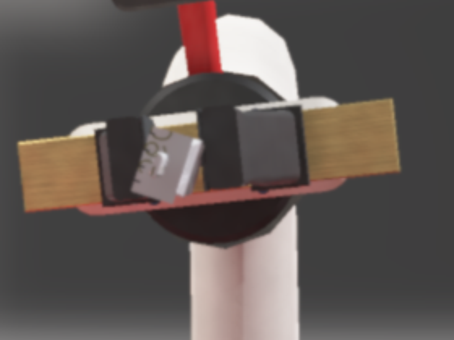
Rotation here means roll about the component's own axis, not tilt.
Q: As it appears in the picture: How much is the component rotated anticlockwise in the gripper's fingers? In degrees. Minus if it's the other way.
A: -24
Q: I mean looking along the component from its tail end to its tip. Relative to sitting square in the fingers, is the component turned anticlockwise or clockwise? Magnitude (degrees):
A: Anticlockwise, 24°
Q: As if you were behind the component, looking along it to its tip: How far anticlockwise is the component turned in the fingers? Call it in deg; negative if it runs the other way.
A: 24
